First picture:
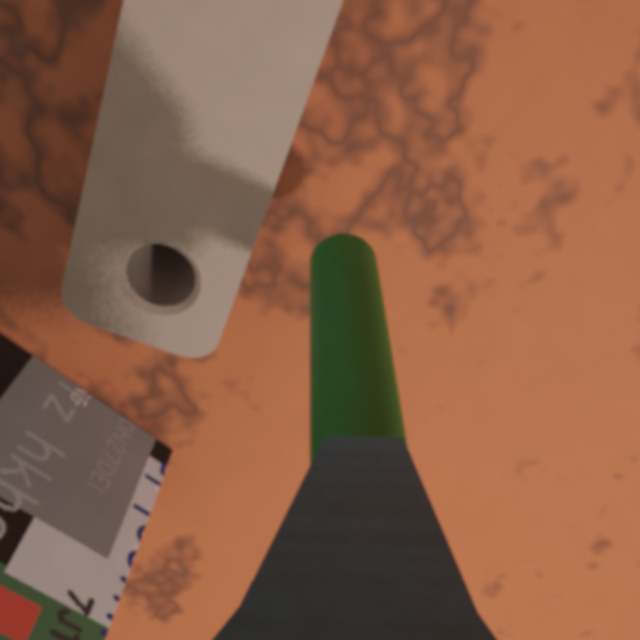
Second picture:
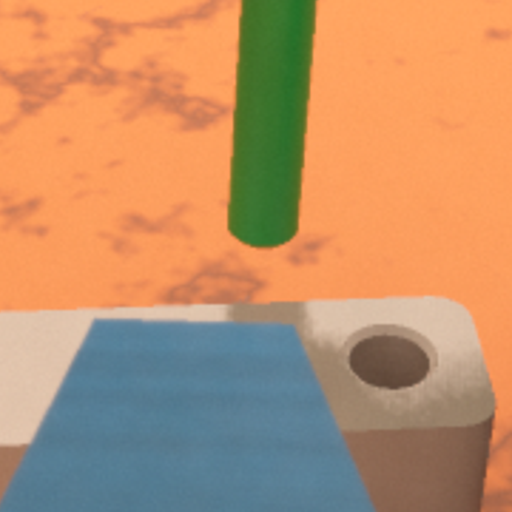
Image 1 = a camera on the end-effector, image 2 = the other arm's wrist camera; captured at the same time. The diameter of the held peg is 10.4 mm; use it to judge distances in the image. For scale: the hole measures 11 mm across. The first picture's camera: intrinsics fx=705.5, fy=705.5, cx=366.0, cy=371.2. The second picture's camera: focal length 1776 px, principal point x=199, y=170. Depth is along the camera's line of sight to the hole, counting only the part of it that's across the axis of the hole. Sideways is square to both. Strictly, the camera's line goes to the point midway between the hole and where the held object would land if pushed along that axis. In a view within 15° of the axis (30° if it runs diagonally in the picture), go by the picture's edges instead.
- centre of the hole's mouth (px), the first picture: x=159, y=278
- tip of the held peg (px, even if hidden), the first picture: x=342, y=260
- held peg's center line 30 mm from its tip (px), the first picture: x=352, y=377
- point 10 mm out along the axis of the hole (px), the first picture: x=143, y=307
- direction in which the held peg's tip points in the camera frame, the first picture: [-0.07, -0.60, 0.80]
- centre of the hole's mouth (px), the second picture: x=389, y=355
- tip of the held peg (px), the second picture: x=262, y=234
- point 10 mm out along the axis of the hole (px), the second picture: x=395, y=299
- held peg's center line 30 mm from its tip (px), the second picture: x=275, y=50
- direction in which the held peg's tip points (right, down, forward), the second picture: [-0.04, 0.86, 0.52]
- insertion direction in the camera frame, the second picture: [-0.01, 0.81, 0.59]
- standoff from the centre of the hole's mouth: 2 mm
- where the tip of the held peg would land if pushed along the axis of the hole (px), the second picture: x=261, y=243
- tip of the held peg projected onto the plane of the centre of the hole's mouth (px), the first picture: x=343, y=256
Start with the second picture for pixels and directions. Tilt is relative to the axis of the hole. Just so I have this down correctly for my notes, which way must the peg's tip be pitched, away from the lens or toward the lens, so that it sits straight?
Away
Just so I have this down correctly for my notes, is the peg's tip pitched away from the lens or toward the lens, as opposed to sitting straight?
Toward
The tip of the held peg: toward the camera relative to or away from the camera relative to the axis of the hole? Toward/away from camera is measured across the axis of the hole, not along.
away
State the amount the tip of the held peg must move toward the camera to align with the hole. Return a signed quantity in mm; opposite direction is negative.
23
